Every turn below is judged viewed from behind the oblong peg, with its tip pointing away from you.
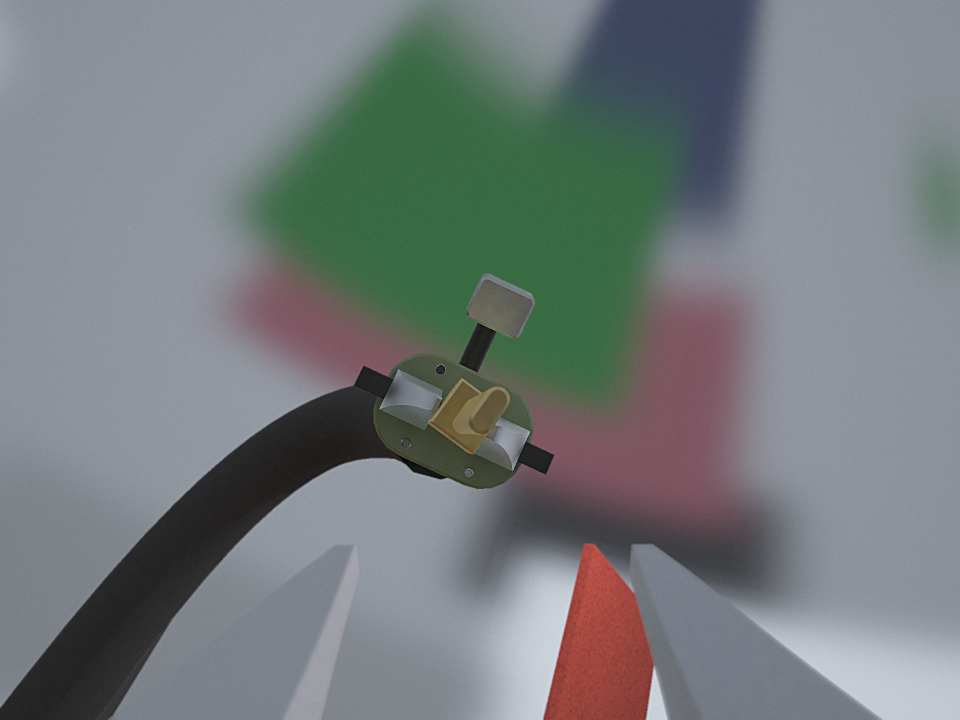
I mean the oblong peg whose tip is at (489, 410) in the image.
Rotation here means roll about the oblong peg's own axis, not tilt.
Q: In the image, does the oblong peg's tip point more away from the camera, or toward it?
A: toward
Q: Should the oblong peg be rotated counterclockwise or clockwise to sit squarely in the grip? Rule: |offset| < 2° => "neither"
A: clockwise
